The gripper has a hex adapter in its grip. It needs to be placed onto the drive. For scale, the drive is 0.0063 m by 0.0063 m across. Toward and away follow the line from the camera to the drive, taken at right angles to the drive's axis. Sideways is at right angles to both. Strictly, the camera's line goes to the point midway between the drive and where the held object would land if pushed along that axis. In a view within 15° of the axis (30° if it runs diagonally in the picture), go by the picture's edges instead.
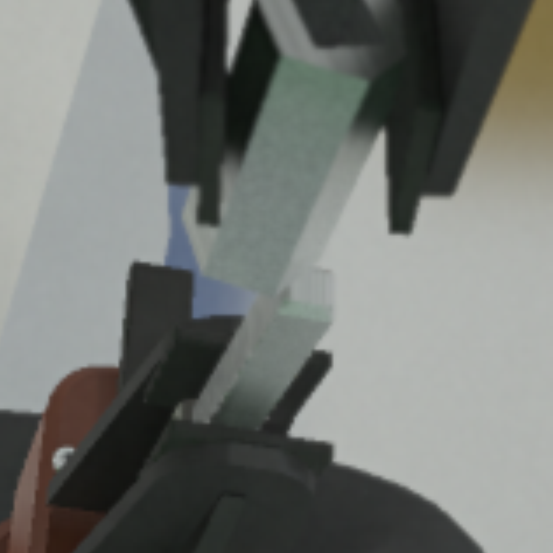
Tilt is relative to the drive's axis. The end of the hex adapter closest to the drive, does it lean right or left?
It leans right.
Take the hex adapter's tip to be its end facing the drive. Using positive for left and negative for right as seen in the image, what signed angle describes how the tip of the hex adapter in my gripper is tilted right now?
-4°
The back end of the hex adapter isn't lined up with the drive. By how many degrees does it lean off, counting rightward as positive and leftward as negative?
-4°
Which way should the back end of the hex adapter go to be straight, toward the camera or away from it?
Toward the camera, by 4°.
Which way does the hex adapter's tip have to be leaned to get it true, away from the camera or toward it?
Away
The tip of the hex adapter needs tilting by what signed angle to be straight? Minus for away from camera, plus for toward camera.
-4°
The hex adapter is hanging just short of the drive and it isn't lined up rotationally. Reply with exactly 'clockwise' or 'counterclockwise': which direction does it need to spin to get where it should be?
clockwise
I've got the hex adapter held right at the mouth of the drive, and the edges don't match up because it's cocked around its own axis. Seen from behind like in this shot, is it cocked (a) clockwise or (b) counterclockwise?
b
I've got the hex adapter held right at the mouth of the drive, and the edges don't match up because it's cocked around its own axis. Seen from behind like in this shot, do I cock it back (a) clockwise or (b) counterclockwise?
a
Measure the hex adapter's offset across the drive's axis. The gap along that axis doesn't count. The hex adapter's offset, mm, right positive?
-7.5 mm
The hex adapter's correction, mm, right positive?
7.5 mm
